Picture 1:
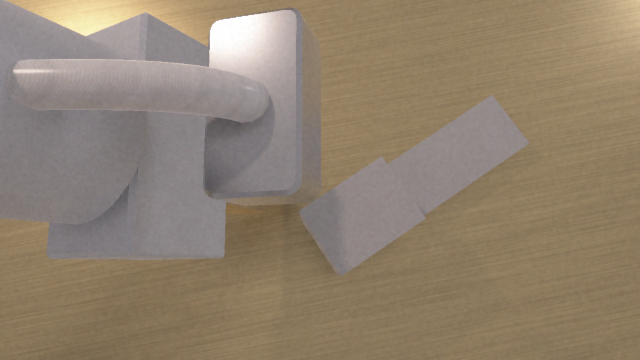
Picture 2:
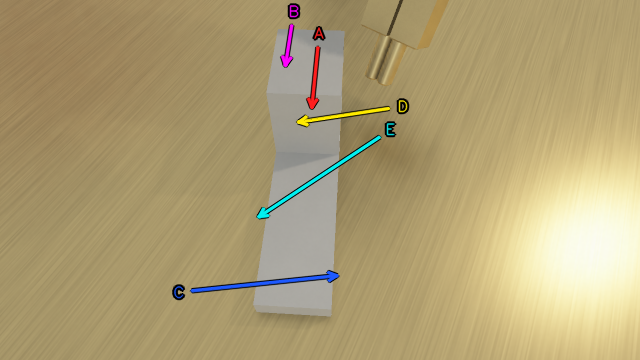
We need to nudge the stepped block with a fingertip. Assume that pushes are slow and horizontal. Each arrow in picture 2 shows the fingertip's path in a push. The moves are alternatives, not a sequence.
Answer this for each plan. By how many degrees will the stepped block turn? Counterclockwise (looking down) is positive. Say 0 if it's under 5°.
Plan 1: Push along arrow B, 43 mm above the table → 0
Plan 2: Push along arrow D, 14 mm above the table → 27
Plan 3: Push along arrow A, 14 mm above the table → 0
